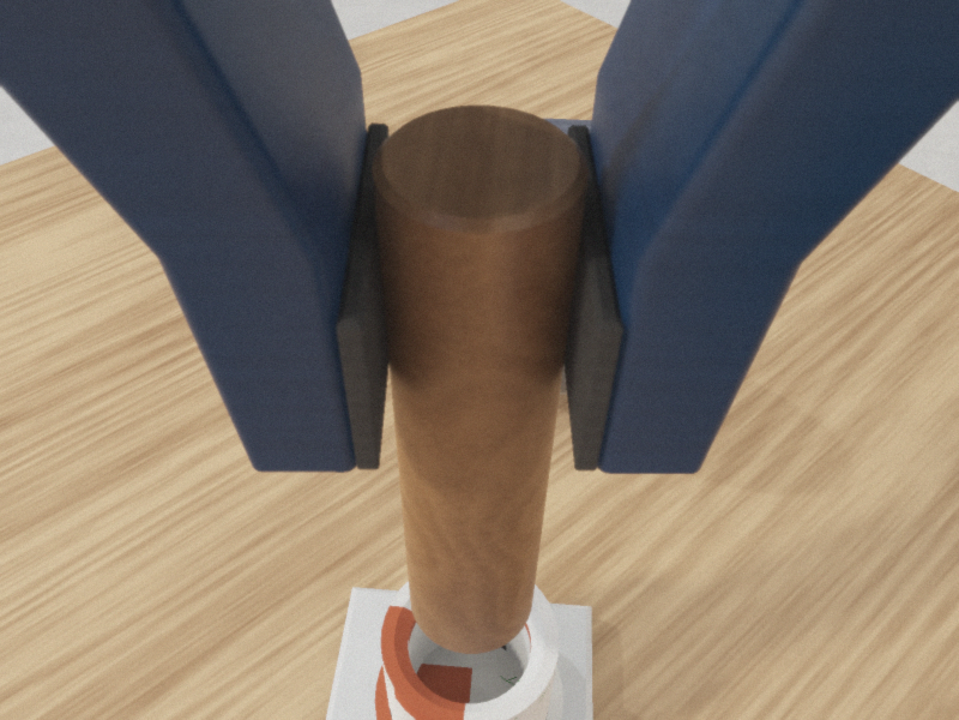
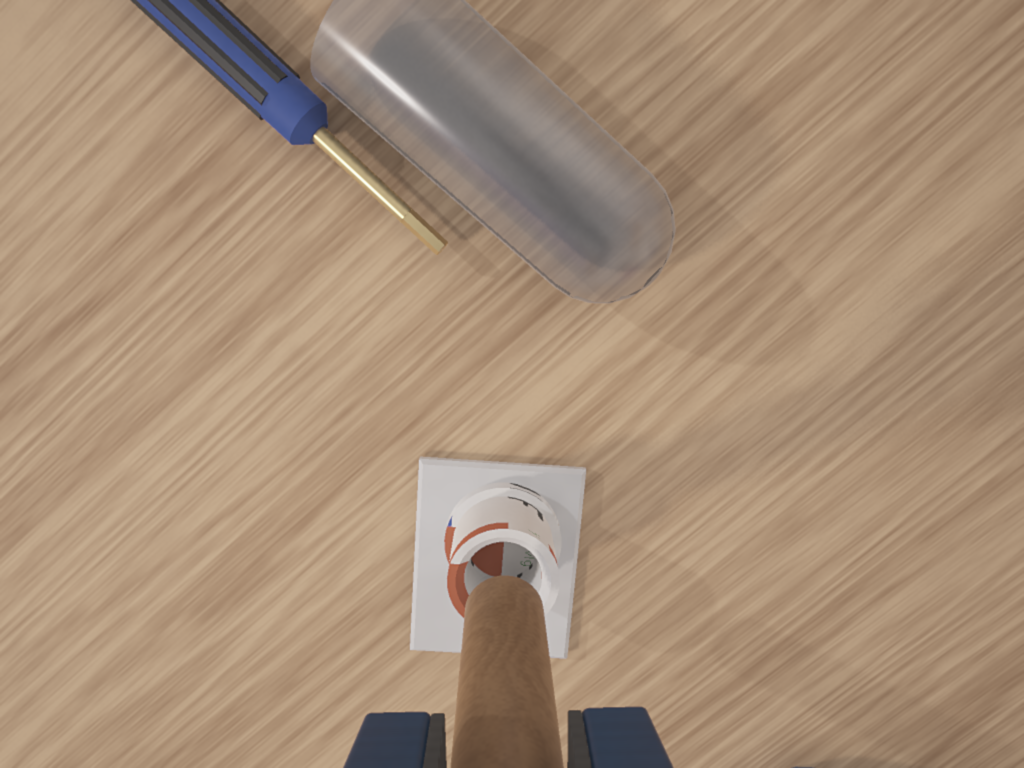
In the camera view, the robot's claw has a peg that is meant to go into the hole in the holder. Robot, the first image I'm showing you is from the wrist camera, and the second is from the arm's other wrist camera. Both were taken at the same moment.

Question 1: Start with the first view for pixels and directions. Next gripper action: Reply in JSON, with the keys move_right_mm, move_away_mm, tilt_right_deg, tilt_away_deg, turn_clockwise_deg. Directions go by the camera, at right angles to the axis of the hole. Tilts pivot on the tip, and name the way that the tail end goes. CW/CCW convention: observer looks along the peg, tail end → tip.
{"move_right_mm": -0.1, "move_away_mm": 0.1, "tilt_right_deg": 0, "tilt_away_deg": 1, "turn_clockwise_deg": 0}
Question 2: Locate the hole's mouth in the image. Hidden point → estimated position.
(469, 636)
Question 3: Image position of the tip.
(471, 597)
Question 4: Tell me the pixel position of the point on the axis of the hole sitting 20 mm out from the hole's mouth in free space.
(471, 552)
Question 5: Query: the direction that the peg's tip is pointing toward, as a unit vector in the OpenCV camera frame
[-0.02, 0.68, 0.73]
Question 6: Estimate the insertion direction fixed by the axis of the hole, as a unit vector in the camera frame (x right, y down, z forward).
[-0.01, 0.69, 0.72]
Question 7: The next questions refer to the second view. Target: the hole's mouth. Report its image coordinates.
(503, 582)
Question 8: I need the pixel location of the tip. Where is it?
(504, 609)
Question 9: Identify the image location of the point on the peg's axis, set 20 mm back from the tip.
(505, 680)
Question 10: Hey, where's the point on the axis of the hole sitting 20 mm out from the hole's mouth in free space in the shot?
(504, 640)
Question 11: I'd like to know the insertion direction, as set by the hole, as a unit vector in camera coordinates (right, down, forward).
[-0.02, -0.19, 0.98]
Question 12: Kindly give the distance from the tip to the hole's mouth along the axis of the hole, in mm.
10
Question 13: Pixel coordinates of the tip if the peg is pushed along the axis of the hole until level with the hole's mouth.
(503, 582)
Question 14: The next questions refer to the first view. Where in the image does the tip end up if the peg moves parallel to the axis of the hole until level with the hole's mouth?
(470, 636)
